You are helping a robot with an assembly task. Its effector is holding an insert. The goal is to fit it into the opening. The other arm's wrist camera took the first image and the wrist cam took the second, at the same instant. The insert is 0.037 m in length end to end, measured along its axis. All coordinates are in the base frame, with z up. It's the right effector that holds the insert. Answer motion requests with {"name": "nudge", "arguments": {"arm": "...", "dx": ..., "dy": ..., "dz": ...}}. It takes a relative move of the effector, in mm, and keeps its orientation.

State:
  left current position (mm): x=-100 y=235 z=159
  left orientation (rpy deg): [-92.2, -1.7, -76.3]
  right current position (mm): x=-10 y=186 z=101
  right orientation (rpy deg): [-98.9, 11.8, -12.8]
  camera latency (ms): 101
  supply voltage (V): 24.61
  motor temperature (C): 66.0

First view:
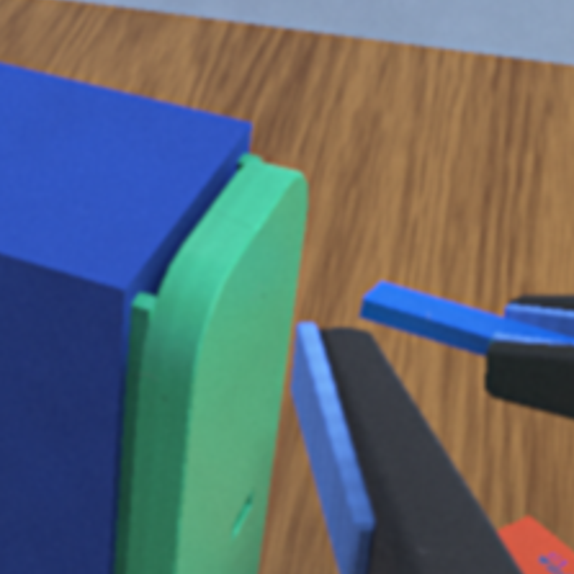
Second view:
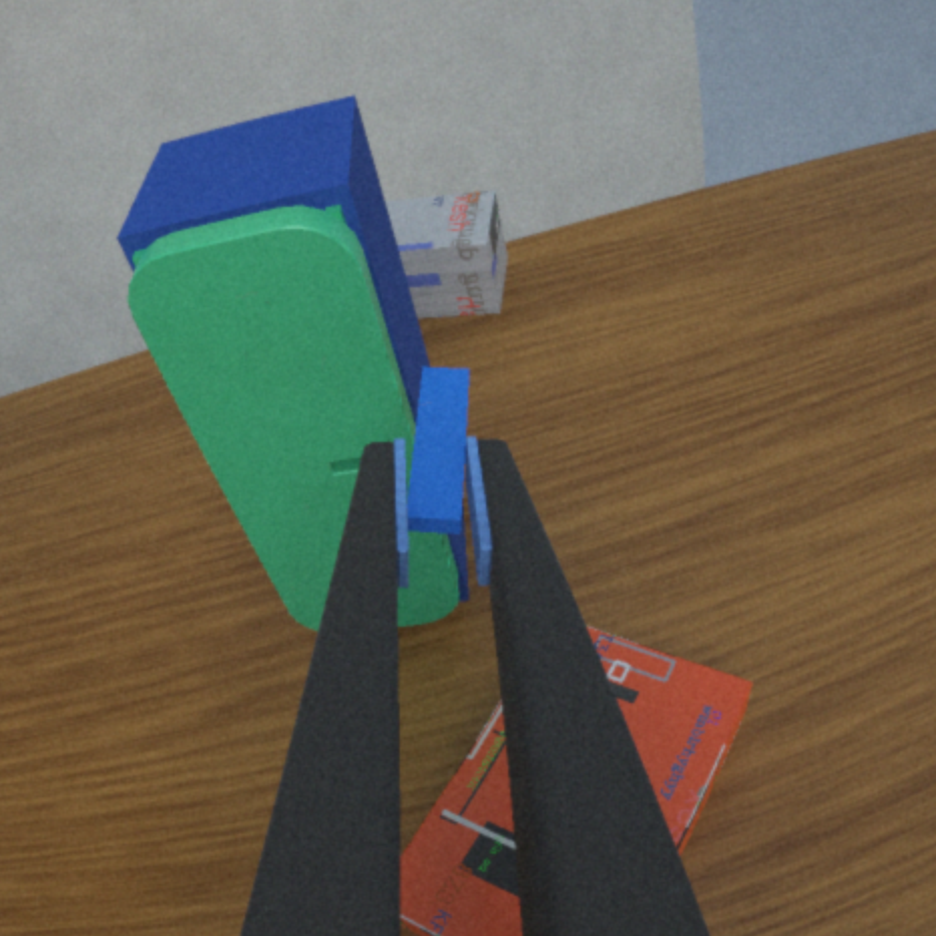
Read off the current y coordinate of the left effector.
235 mm
